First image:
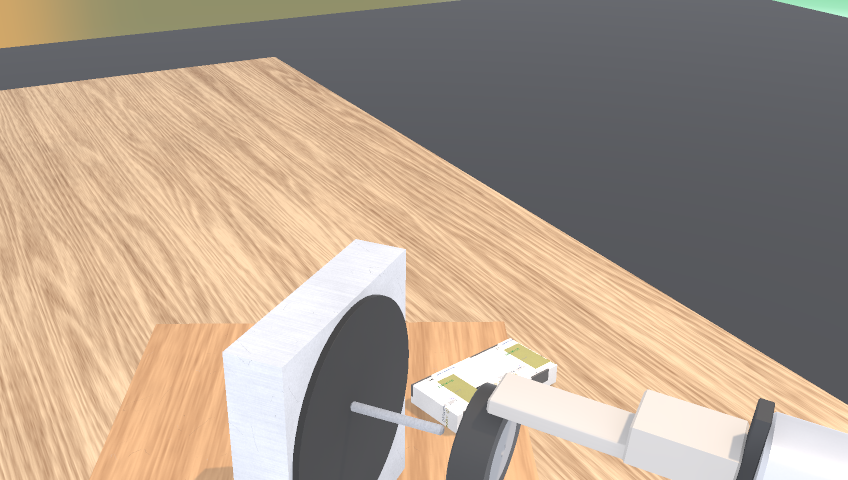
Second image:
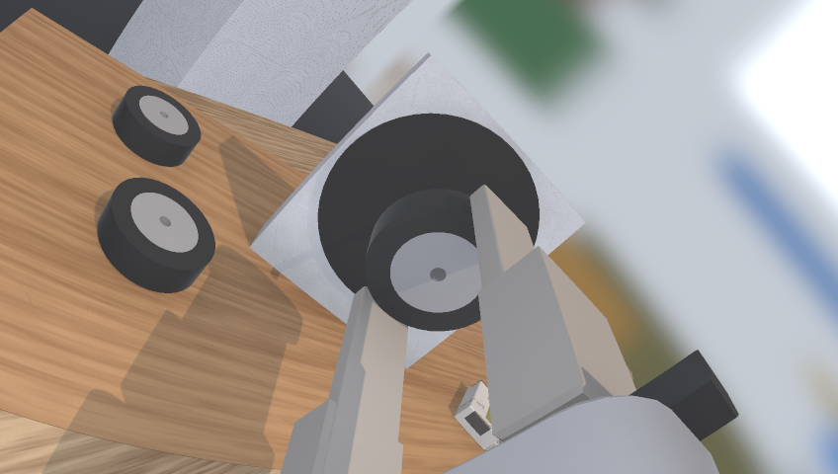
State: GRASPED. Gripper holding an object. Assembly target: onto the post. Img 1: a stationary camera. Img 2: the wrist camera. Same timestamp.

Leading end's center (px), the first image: (468, 438)
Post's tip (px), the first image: (443, 430)
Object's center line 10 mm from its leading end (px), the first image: (490, 446)
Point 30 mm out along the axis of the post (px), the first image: (508, 448)
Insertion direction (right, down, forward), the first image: [-0.92, -0.18, 0.36]
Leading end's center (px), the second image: (438, 250)
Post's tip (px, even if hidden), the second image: (437, 244)
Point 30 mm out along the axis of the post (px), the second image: (443, 283)
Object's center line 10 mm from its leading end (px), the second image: (438, 265)
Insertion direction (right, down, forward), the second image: [-0.03, -0.43, 0.90]
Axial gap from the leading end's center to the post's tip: 12.8 mm
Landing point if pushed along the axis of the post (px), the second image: (436, 236)
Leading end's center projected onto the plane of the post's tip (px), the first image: (440, 430)
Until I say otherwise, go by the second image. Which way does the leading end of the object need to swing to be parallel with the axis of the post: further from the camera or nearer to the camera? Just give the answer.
Further
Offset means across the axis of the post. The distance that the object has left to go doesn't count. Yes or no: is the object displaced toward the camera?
Yes
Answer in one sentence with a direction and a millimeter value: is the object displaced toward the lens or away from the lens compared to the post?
It is displaced 3.8 mm toward the lens.
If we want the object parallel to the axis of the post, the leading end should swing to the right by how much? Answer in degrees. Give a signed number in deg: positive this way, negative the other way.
-4
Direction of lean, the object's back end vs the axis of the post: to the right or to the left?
Left
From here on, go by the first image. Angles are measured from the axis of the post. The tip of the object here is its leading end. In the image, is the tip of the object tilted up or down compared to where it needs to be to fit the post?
up
